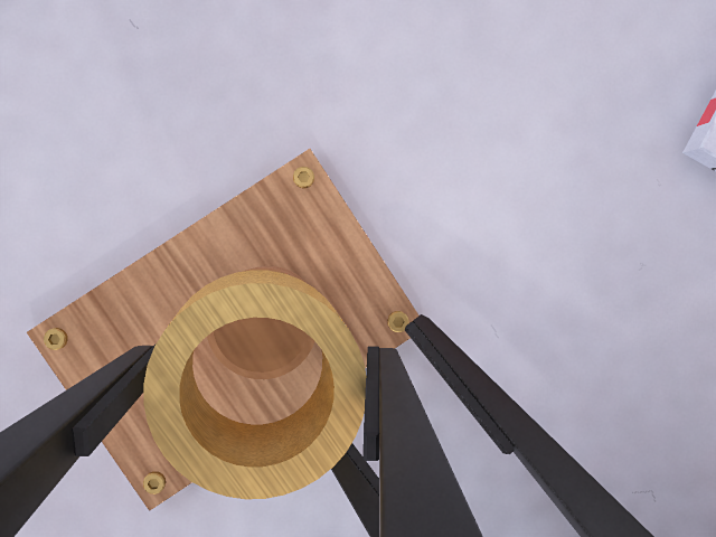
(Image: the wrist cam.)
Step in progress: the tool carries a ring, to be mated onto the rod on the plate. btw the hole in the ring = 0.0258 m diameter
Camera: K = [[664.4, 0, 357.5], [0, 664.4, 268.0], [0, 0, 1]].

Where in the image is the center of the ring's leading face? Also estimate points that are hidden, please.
(258, 362)
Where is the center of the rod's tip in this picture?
(260, 324)
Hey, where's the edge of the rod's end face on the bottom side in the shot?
(261, 372)
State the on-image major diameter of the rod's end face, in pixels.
96
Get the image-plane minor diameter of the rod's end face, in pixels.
94
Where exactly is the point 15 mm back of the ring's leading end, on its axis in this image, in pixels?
(258, 382)
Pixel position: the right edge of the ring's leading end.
(350, 359)
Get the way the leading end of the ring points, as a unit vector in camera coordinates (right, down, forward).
[-0.14, -0.10, 0.98]
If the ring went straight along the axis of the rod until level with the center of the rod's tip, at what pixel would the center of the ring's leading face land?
(264, 351)
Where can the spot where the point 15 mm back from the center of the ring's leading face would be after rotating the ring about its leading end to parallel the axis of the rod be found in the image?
(250, 376)
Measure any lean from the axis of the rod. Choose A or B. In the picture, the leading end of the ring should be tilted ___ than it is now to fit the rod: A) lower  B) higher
A
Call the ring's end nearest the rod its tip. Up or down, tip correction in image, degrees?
Down 4.2°
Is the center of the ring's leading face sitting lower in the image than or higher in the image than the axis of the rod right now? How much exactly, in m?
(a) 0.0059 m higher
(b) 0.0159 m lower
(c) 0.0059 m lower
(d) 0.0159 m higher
c
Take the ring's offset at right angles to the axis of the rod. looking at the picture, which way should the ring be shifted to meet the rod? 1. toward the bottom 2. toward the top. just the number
2
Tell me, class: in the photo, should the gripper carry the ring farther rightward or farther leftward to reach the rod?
It should carry it farther leftward.
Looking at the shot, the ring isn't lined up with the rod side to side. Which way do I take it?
Left
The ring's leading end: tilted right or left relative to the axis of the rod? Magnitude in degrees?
5.4° left
